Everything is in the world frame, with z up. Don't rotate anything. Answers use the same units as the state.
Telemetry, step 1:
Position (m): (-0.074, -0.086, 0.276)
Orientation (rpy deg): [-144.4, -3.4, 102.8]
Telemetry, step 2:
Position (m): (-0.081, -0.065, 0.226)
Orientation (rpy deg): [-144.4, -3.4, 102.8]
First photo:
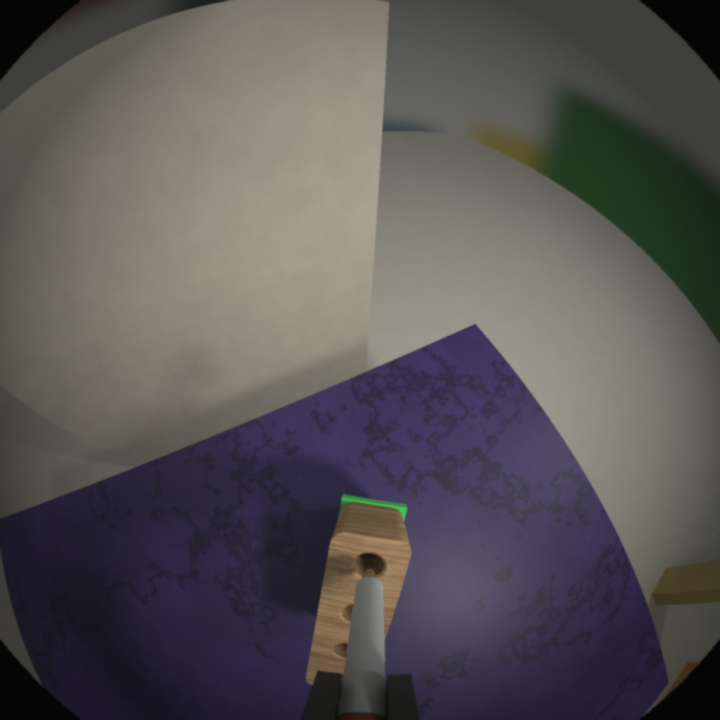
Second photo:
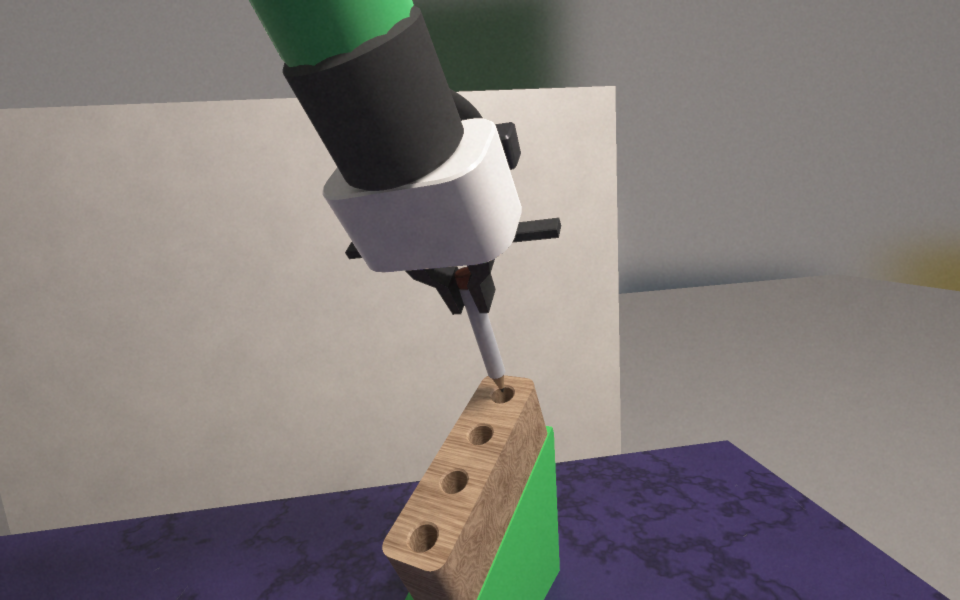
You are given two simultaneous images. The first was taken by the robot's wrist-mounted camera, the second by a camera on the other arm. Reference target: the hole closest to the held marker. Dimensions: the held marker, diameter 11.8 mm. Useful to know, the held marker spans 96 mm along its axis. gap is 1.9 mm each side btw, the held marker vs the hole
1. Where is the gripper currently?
(-0.081, -0.065, 0.226)
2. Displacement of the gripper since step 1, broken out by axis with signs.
(-0.007, 0.021, -0.050)
